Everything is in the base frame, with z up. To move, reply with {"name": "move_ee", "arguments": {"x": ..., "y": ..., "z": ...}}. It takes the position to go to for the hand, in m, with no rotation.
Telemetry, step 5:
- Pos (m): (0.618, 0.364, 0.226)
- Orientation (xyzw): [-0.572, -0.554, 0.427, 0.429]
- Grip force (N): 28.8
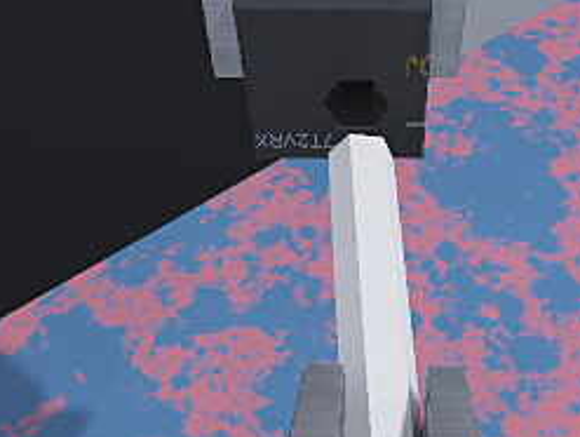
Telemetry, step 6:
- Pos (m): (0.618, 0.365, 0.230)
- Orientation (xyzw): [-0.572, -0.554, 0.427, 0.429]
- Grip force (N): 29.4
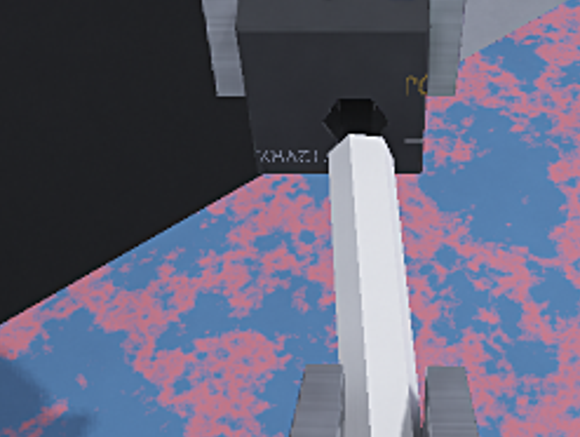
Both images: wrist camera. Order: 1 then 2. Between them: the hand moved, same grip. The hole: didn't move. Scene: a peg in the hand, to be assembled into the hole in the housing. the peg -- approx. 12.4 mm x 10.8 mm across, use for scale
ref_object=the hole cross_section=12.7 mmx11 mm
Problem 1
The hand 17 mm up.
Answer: {"name": "move_ee", "arguments": {"x": 0.618, "y": 0.365, "z": 0.247}}
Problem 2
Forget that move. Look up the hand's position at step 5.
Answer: (0.618, 0.364, 0.226)
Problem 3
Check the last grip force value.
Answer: 29.4 N
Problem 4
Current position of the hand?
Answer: (0.618, 0.365, 0.230)
